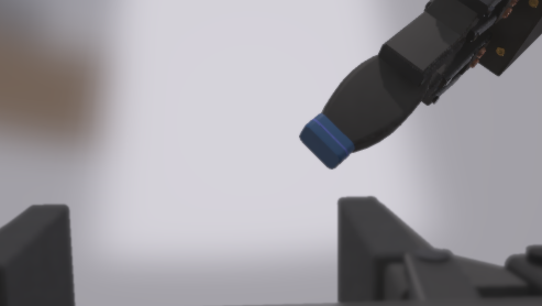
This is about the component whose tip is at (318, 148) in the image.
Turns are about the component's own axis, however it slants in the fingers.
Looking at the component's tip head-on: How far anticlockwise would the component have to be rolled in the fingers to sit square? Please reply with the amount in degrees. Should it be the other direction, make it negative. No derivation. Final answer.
9
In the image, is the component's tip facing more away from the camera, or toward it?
toward
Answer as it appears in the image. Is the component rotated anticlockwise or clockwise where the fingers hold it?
clockwise
